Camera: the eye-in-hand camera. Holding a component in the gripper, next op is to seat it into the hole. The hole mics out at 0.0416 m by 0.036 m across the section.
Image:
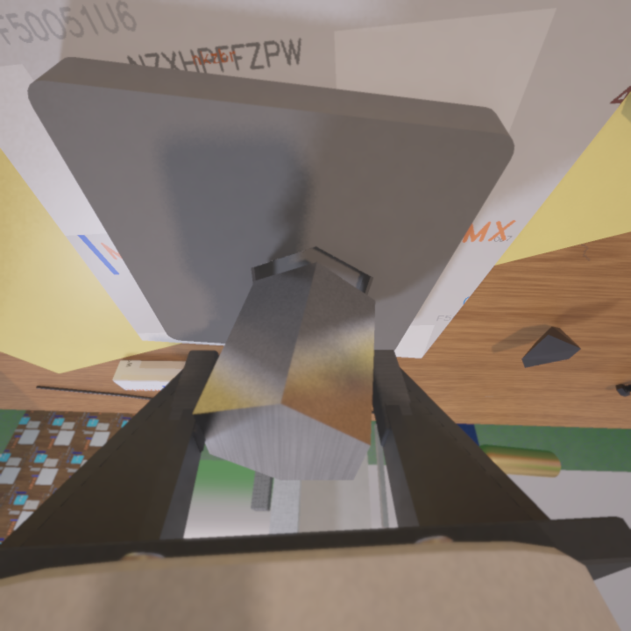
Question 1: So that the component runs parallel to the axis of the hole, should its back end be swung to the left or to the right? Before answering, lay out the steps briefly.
Leading end at (312, 315)
30 mm back along its center line: (292, 399)
If it were straight, that would be at (307, 409)
The difference has a component of 15.4 px to the left
At about 3.92 px/mm, that's 15.4 / 3.92 = 3.9 mm
Its back end leans asin(3.9 / 30) = 7° that way, so its leading end points to the right
Final answer: right

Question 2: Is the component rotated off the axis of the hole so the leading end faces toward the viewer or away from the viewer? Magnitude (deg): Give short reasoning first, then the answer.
If it were straight, the component would be seen about 55° from end-on
It's seen about 46° from end-on
Its back end leans 55 - 46 = 9° toward the viewer, so its leading end points away from the viewer
Final answer: 9° away

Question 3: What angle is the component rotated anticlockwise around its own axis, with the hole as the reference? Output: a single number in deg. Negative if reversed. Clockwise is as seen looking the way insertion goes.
1

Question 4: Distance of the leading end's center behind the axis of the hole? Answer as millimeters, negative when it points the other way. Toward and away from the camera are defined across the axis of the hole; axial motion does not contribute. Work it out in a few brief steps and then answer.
Leading end at (312, 315), hole at (310, 294)
Gap along the axis ≈ 9.2 mm
Pushed straight in, it lands at (313, 292)
Its miss has a component of 2.1 px toward the viewer
Scale that way ≈ 1.88 px/mm
Offset = 2.1 / 1.88 = 1.1 mm
Final answer: -1.1

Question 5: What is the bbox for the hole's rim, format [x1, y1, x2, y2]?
[254, 251, 368, 326]

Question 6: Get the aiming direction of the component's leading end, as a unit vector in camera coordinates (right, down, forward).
[0.14, -0.70, 0.70]
